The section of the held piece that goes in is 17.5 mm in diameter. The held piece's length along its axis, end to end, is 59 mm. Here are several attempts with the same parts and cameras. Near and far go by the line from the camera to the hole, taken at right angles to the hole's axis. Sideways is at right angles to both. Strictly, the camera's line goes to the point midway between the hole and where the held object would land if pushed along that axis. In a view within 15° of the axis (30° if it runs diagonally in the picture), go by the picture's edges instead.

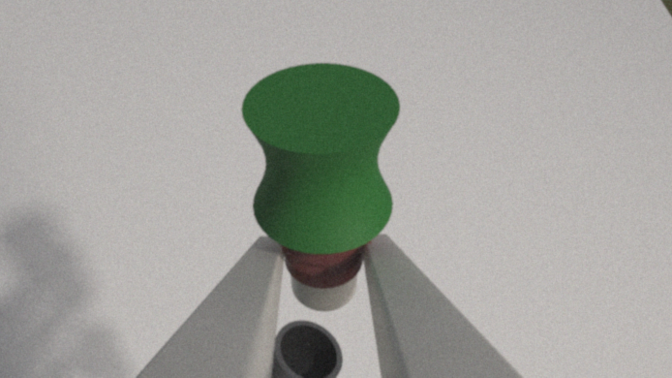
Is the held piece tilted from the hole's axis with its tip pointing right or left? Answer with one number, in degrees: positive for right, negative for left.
18

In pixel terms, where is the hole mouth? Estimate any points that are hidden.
(309, 351)

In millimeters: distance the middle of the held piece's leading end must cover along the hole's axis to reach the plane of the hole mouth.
29 mm

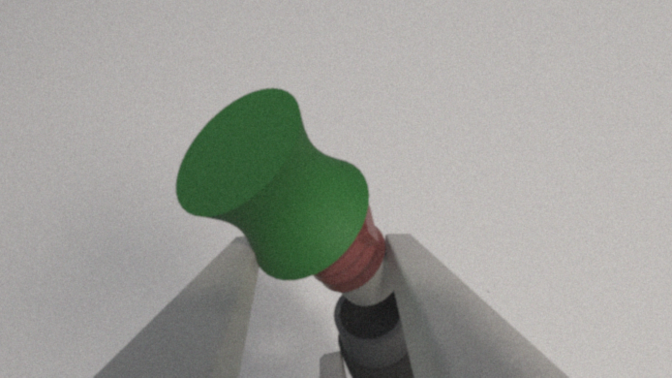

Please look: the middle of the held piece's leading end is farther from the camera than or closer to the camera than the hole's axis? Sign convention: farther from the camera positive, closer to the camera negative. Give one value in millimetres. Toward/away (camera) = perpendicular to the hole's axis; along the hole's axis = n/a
-1

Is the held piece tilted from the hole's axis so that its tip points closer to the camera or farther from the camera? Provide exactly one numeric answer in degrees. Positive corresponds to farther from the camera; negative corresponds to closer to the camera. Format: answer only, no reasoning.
1

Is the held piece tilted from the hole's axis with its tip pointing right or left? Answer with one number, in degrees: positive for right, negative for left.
20

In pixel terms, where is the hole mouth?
(370, 311)

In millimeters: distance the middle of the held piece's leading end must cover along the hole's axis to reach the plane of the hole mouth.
17 mm

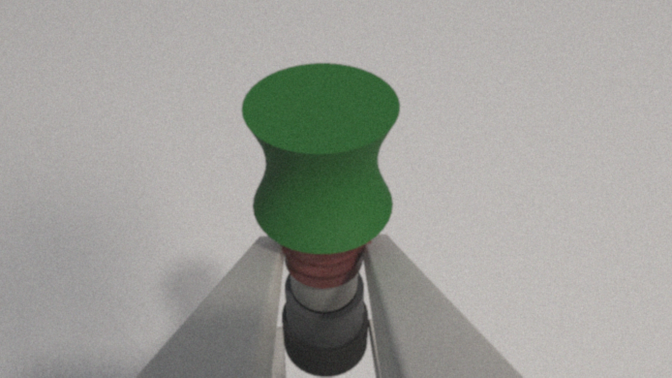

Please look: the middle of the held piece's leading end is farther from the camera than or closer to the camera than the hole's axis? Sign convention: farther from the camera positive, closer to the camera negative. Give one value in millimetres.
0

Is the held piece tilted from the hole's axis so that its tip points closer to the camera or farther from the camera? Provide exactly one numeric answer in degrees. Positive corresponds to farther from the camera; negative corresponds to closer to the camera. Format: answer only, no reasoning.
0

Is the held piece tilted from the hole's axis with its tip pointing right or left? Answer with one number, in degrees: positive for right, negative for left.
0

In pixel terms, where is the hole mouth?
(324, 286)

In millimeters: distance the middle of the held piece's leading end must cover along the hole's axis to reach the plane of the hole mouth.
0 mm

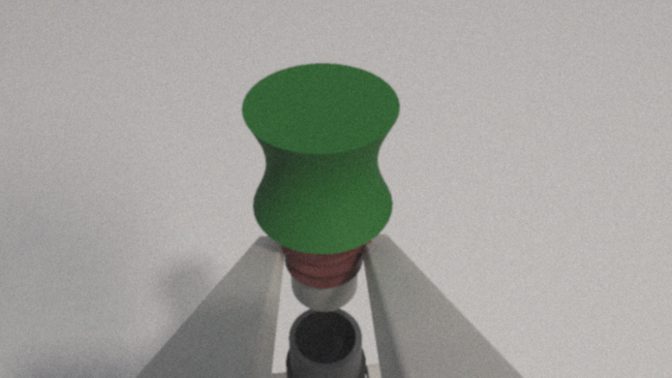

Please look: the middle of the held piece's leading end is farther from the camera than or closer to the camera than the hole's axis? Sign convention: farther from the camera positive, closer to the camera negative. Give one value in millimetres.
0

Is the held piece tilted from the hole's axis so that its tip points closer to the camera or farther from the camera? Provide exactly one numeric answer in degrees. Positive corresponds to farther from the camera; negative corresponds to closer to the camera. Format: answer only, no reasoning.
0

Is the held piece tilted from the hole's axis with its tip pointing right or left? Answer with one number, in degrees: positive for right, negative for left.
0

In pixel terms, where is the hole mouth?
(325, 336)

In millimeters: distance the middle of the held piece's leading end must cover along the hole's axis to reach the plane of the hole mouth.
23 mm

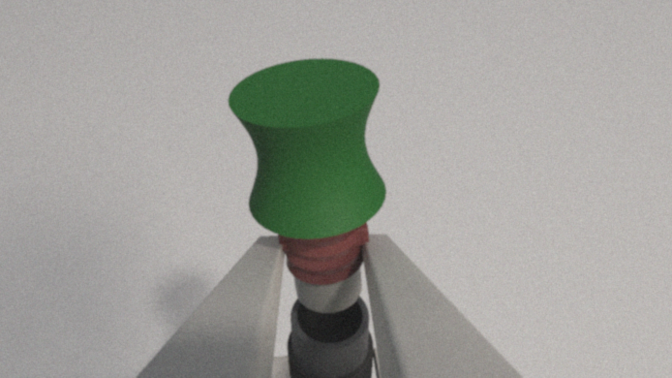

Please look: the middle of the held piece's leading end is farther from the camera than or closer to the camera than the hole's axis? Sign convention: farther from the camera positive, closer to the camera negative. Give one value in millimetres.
2

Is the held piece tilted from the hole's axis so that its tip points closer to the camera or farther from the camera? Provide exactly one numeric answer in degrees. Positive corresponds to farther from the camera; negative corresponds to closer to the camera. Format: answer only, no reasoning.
-5

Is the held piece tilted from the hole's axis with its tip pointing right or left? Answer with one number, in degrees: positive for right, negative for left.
5

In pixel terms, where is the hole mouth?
(329, 315)

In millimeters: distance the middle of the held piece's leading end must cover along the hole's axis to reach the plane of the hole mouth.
8 mm

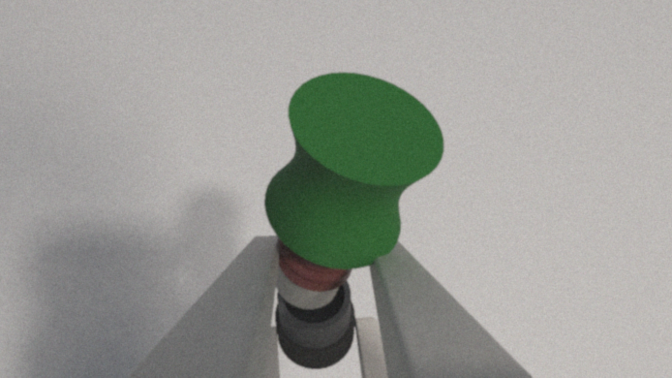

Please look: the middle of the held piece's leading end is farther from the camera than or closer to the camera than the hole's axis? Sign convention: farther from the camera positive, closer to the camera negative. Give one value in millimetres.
-3

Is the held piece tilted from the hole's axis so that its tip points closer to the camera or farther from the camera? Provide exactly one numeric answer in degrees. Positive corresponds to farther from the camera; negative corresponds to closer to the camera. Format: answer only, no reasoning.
-3

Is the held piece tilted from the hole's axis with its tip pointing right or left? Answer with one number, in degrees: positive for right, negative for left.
-14

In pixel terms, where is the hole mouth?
(313, 294)

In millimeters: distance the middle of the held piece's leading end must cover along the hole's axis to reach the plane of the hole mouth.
13 mm
